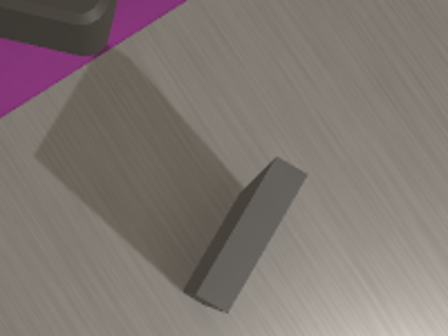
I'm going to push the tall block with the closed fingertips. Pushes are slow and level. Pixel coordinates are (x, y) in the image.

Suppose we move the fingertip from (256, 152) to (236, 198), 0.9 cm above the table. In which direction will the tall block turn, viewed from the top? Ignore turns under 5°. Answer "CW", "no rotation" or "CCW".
no rotation
